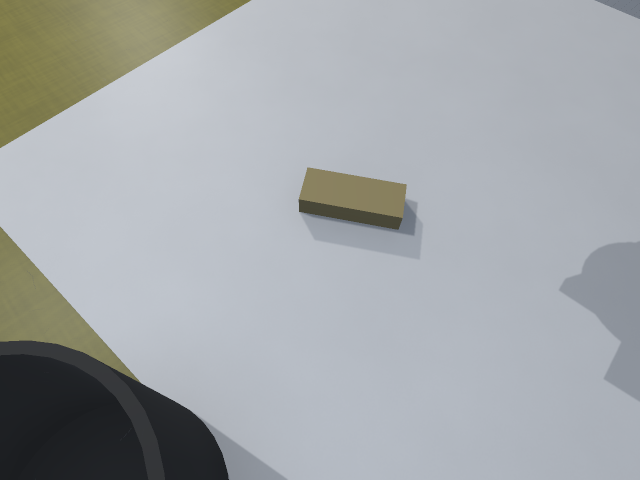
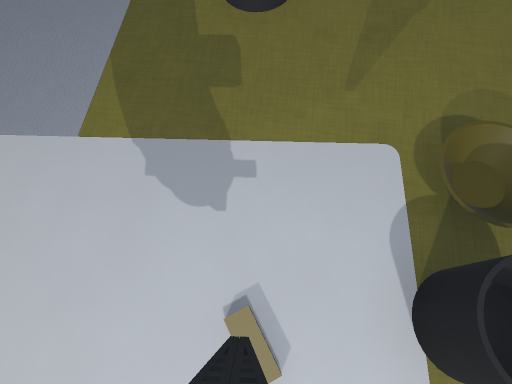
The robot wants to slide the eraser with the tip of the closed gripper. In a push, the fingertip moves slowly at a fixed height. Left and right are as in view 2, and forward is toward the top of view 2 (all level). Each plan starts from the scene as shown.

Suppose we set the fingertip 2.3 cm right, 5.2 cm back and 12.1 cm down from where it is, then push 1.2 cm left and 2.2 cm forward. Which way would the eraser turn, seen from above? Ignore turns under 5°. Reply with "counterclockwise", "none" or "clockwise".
none

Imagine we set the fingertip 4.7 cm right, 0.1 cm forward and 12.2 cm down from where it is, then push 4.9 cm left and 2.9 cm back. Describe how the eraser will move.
It slides, and turns clockwise by about 45° (seen from above).

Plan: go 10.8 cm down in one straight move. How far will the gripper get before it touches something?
All the way

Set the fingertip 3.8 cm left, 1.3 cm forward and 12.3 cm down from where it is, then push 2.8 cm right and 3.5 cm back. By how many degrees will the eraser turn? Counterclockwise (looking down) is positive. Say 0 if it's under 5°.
0

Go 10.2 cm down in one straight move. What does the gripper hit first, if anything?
Nothing

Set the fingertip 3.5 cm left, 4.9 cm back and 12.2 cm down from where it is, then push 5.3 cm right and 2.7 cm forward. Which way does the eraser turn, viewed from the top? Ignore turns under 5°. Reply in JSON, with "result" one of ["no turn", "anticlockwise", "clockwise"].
{"result": "anticlockwise"}

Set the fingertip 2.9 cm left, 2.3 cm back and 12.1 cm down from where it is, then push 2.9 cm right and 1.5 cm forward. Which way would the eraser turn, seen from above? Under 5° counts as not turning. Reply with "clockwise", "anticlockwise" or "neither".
clockwise

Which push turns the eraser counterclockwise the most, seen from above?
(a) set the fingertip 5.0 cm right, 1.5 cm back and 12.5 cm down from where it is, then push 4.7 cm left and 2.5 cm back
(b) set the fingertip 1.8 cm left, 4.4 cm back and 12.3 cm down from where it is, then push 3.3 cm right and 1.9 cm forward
(b)

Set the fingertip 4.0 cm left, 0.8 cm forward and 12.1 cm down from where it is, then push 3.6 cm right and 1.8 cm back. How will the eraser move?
It slides, and turns clockwise by about 20° (seen from above).
